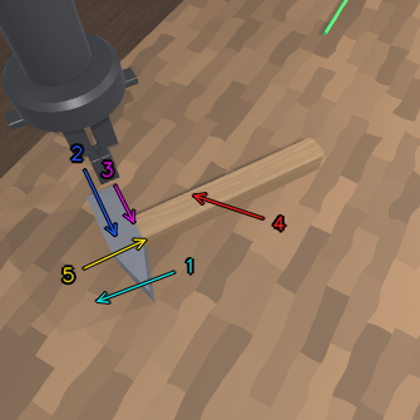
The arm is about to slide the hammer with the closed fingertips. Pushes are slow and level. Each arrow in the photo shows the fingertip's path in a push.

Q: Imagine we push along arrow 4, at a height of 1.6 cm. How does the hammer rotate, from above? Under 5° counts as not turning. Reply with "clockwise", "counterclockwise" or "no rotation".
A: counterclockwise
